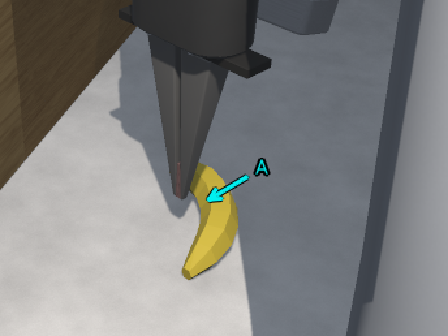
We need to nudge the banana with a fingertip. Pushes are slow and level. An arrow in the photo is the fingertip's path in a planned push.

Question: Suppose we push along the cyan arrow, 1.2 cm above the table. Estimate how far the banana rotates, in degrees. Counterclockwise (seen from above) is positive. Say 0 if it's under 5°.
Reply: 11
